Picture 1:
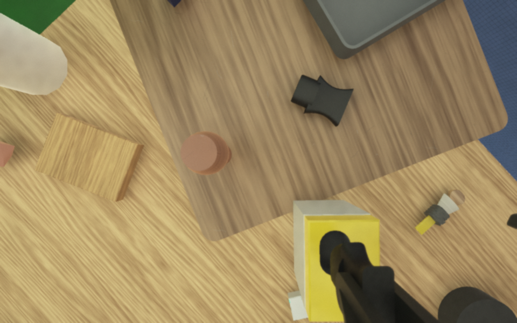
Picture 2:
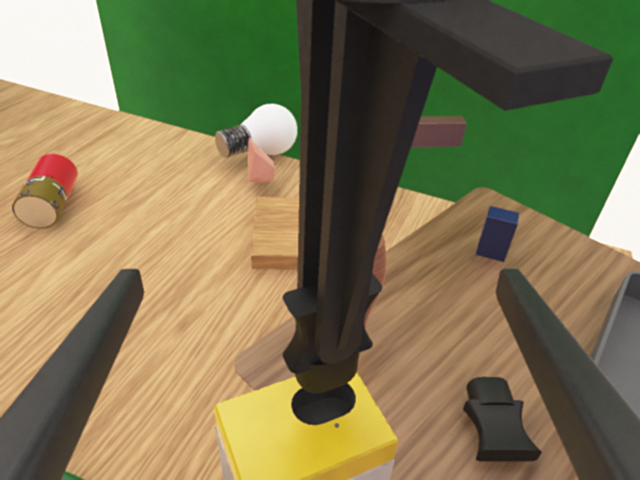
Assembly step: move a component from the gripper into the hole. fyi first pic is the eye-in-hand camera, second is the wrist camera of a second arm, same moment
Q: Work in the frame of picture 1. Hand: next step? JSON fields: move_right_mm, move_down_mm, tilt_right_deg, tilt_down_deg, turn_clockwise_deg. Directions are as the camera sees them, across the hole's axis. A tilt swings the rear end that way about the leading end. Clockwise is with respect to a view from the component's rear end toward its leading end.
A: {"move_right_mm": -0.1, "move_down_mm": -0.1, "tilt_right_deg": 0, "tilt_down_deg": 0, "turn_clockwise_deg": 0}
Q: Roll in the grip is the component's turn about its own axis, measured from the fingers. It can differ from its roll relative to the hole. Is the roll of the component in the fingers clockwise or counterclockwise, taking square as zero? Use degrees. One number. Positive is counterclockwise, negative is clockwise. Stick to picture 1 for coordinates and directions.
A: 0
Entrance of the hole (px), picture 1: (335, 253)
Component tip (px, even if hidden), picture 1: (344, 265)
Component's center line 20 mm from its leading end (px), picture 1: (357, 282)
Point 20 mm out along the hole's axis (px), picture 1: (344, 265)
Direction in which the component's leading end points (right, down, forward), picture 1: [0.02, -0.01, 1.00]
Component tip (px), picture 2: (326, 372)
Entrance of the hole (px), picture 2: (323, 400)
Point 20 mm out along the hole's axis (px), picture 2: (326, 371)
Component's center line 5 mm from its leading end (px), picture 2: (326, 364)
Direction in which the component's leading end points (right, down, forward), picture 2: [-0.05, 0.77, 0.64]
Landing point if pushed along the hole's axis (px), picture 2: (323, 401)
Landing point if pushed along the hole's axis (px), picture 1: (335, 253)
